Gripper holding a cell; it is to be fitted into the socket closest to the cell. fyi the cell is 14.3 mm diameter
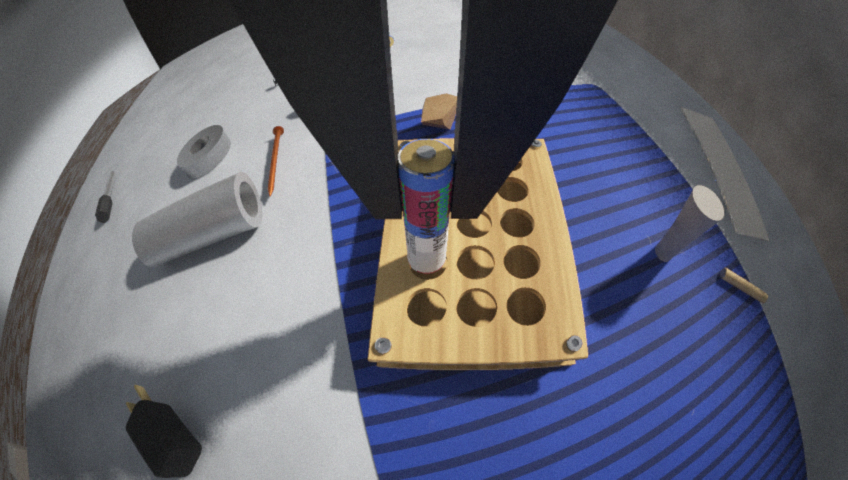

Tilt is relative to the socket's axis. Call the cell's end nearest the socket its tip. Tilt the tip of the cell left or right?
Right
